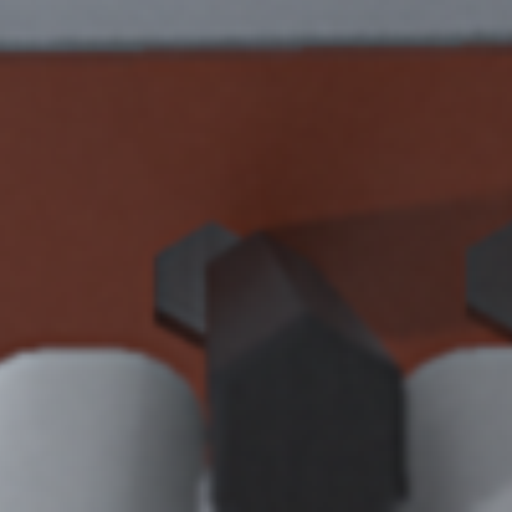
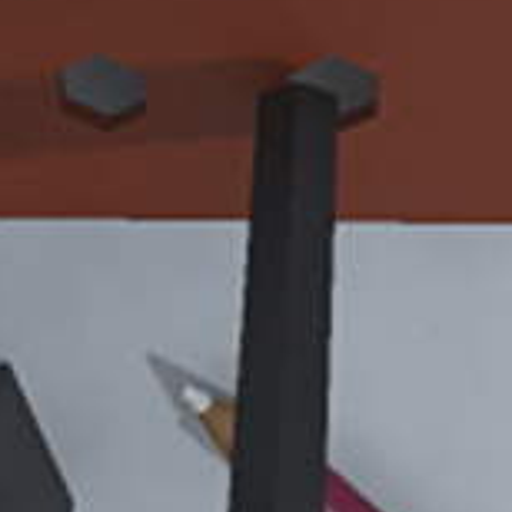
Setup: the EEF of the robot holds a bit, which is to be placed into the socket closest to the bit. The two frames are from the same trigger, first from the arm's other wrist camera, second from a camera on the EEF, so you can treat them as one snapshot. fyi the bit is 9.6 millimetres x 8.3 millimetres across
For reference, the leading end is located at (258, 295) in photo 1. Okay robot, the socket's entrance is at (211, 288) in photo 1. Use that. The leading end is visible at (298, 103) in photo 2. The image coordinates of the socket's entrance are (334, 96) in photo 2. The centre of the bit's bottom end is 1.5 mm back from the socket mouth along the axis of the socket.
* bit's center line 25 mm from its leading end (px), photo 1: (267, 322)
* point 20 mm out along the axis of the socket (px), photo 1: (204, 409)
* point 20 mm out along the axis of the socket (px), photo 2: (335, 220)
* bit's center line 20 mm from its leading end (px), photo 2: (289, 273)
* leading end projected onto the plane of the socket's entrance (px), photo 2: (299, 95)
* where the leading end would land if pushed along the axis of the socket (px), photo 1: (258, 287)
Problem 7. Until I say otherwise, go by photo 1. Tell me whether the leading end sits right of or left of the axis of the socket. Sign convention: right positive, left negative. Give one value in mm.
4
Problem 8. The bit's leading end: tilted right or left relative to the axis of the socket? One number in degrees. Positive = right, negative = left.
-0.9
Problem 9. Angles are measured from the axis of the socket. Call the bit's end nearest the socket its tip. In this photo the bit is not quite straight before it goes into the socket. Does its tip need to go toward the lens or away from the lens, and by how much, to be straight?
Toward the lens, 18.7°
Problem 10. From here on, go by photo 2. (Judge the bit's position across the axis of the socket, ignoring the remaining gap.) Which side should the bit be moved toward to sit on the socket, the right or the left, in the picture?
right
